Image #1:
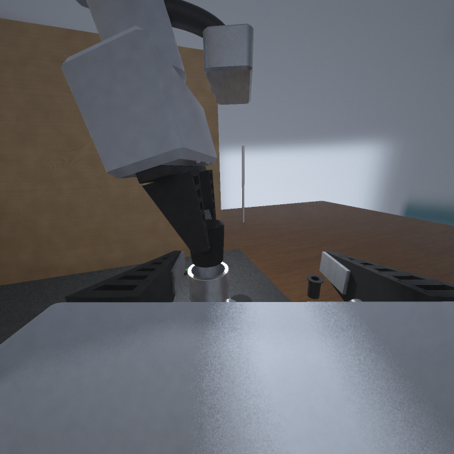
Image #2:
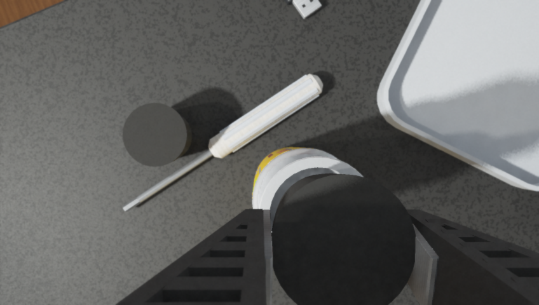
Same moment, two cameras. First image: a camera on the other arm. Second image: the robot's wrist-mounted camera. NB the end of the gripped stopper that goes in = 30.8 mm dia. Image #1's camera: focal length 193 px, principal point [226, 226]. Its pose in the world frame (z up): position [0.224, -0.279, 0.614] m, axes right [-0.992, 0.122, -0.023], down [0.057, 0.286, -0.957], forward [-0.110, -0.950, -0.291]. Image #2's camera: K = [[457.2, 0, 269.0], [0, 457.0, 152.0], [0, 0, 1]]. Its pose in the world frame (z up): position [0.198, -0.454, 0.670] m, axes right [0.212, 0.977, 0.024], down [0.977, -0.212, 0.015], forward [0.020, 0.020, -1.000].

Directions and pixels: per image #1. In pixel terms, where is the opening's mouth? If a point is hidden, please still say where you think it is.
[208, 268]

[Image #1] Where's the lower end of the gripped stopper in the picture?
[207, 260]

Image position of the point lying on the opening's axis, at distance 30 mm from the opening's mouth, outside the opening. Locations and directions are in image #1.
[206, 238]

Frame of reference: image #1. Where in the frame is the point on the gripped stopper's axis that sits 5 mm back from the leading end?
[207, 255]

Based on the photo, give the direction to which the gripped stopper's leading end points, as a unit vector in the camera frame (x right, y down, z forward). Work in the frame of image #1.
[0.03, 0.96, 0.29]

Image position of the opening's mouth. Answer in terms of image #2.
[318, 216]

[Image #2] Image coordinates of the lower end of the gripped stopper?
[322, 221]

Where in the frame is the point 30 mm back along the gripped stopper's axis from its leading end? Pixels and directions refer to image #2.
[340, 243]

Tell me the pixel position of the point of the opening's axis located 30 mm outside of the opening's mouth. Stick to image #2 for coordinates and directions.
[333, 234]

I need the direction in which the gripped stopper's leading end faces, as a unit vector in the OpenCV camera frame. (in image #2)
[-0.02, -0.02, 1.00]

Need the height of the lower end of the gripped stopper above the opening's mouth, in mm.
9.1 mm

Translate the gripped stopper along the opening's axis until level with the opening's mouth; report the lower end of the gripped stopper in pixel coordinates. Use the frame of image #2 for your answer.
[318, 216]

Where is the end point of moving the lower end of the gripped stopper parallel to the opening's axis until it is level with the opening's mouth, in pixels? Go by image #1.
[208, 268]

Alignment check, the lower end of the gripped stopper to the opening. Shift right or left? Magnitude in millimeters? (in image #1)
0.0 mm

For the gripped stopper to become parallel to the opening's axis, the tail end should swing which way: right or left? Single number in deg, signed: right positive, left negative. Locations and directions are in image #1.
0
